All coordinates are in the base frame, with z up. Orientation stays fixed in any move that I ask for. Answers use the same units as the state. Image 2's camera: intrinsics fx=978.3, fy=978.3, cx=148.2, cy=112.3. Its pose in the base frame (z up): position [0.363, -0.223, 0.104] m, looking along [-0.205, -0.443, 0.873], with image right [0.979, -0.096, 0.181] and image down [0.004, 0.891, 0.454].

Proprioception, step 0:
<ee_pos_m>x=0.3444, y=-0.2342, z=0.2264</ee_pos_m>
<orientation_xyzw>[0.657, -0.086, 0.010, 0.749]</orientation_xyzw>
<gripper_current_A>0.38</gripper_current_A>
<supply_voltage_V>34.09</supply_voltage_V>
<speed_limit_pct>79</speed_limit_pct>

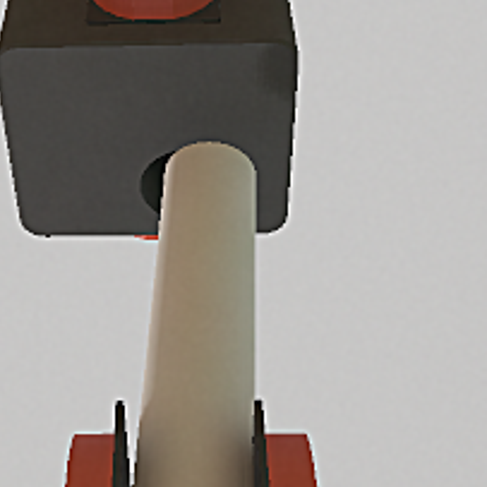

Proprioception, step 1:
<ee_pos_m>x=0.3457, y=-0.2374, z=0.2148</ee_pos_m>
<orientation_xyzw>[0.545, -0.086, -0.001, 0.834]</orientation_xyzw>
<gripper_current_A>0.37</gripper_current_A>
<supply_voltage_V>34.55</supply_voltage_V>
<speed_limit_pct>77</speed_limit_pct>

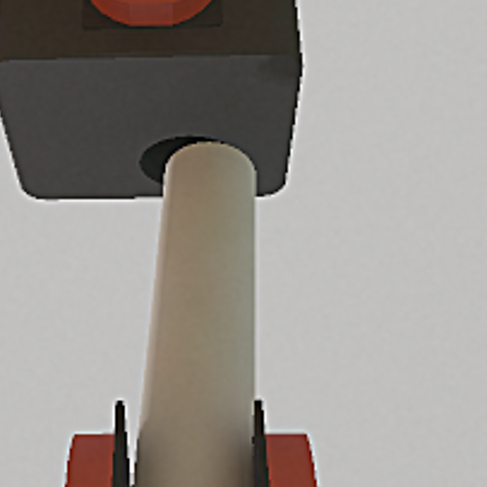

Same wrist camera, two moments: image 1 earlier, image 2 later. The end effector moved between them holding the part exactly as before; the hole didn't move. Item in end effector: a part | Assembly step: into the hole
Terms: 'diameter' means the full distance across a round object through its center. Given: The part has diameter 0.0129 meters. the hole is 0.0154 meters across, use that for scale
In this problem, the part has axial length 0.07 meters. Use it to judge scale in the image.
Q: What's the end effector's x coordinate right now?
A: 0.3457
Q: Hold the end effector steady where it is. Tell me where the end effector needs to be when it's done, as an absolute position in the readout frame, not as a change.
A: x=0.3457, y=-0.2374, z=0.2148
